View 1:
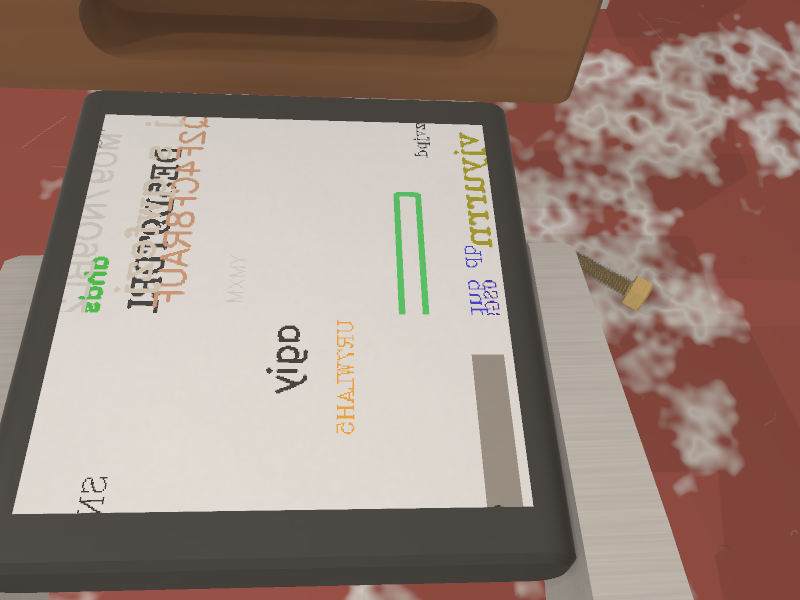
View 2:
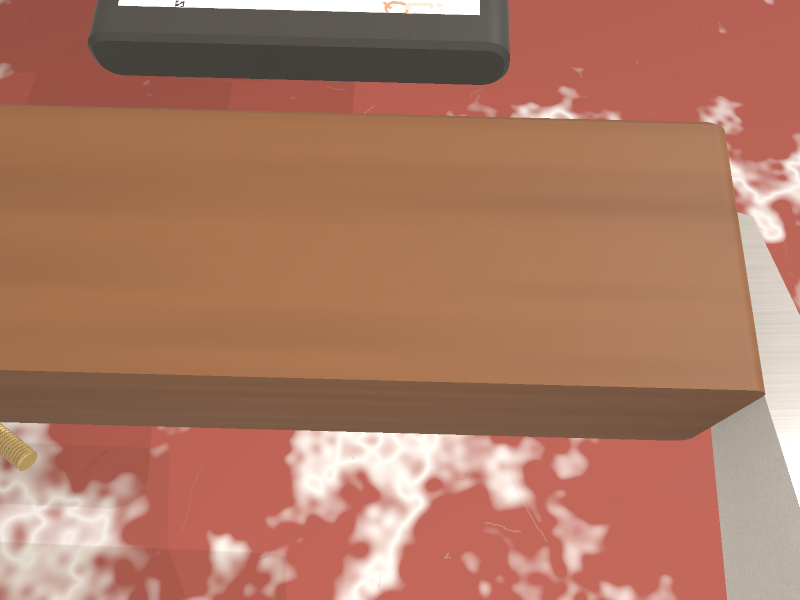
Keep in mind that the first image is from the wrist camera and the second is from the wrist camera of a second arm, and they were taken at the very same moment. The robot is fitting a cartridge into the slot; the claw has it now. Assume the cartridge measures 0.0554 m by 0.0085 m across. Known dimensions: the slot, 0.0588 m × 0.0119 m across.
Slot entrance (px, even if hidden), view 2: (298, 157)
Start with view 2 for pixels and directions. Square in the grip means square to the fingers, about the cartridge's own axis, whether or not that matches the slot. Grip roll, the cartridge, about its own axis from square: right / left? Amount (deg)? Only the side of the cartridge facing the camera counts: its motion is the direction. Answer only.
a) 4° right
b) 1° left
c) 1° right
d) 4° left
d
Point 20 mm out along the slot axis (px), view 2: (309, 27)
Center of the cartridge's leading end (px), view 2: (299, 63)
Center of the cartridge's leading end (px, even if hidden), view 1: (300, 116)
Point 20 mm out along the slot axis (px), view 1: (289, 133)
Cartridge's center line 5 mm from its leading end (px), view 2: (302, 33)
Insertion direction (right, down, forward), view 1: [-0.04, -0.84, 0.54]
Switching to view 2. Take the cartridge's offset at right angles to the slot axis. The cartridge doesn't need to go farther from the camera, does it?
No, it doesn't.
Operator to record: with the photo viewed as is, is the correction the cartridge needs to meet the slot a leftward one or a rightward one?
Rightward
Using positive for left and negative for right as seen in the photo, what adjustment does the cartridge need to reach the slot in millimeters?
-1 mm
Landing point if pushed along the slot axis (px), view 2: (290, 163)
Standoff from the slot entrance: 15 mm
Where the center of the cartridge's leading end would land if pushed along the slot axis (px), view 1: (302, 40)
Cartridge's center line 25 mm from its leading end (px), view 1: (293, 269)
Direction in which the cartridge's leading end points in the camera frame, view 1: [-0.04, -0.84, 0.54]
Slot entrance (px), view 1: (294, 31)
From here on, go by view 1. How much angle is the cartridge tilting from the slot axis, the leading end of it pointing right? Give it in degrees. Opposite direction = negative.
0
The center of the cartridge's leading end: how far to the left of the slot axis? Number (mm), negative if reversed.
-1
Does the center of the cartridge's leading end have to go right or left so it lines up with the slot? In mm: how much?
1 mm left
